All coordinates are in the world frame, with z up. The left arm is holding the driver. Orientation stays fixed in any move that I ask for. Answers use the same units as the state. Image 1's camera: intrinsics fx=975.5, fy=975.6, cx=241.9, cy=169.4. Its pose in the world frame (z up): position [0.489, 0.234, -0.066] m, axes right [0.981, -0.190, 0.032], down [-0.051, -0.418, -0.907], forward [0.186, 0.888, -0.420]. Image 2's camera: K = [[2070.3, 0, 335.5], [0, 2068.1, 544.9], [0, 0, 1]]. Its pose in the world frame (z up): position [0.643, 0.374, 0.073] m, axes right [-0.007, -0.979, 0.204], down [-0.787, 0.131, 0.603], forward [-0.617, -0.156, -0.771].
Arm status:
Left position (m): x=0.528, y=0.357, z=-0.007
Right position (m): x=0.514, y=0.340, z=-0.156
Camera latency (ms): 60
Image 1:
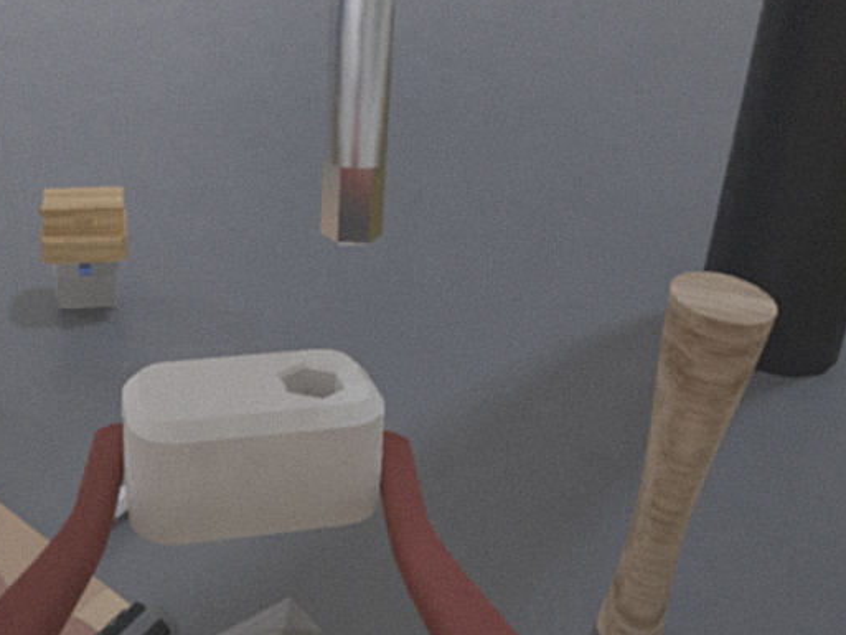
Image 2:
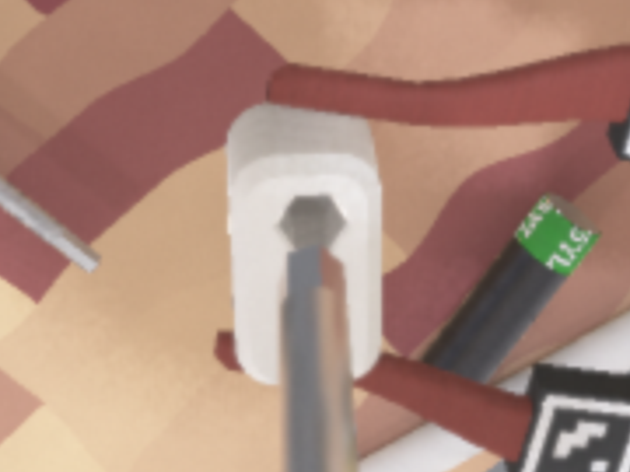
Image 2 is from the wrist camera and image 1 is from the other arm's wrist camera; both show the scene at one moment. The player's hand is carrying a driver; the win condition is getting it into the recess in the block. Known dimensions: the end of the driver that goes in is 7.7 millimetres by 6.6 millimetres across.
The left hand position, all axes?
x=0.528, y=0.357, z=-0.007
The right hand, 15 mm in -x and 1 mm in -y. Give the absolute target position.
x=0.499, y=0.339, z=-0.156
